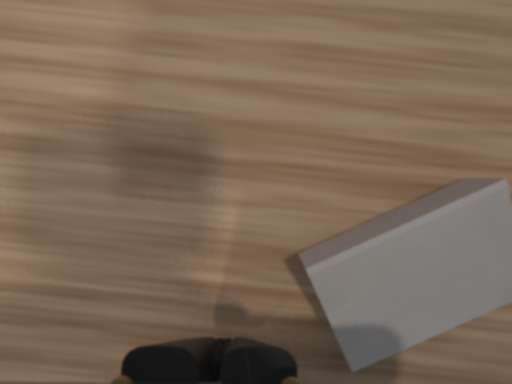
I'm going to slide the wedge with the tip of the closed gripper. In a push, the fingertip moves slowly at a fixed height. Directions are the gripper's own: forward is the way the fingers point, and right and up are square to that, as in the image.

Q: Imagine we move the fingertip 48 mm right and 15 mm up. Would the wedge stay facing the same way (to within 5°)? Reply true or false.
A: false
